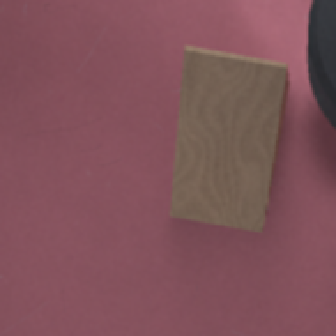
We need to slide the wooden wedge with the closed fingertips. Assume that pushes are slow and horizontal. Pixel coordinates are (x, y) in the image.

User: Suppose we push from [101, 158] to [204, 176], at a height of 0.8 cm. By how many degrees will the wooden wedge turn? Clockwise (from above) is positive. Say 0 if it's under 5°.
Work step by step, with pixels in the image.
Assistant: In the image, it goes mostly right.
The center of mass is at [231, 123].
The push's line passes below the center of mass.
Pushing right, below the center of mass, turns it counterclockwise.
Answer: -21
